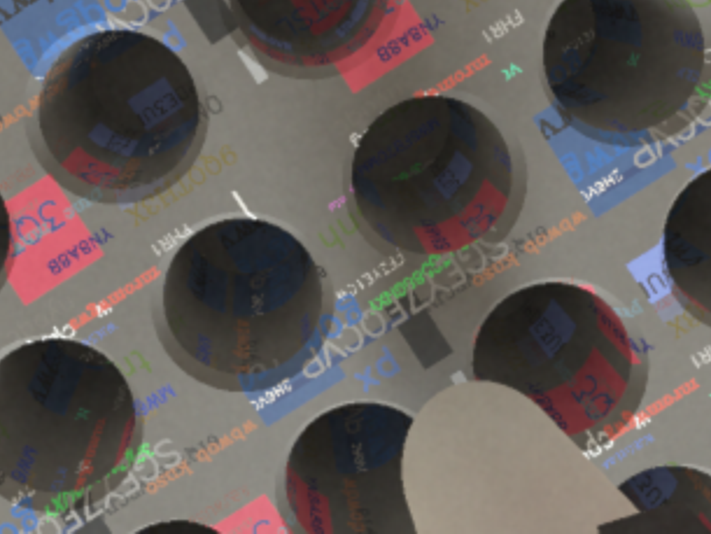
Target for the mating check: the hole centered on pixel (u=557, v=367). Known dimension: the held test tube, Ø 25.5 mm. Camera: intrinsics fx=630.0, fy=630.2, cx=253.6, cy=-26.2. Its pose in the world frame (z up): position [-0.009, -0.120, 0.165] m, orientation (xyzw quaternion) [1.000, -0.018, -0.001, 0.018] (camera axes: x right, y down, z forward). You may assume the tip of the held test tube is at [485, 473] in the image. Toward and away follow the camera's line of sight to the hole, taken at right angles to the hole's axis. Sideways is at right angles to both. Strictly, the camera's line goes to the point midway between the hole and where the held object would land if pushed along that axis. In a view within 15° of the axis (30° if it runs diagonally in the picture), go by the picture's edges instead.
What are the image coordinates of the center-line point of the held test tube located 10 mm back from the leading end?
[507, 509]
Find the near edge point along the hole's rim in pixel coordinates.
[517, 298]
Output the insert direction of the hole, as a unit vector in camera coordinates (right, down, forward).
[0.00, -0.04, 1.00]
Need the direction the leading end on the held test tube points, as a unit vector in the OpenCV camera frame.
[0.06, 0.27, 0.96]
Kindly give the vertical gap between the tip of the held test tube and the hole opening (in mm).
7
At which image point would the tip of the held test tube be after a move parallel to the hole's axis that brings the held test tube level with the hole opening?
[470, 438]
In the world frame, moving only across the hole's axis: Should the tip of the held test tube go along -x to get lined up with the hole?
no
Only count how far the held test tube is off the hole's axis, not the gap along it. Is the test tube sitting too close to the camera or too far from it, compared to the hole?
Too far
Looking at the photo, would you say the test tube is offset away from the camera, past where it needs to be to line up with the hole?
Yes
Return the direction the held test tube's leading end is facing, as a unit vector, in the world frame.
[0.05, -0.30, -0.95]
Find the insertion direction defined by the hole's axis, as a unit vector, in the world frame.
[0.00, 0.00, -1.00]
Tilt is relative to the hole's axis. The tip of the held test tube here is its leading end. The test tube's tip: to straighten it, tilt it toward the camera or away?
Toward, by 17.1°.
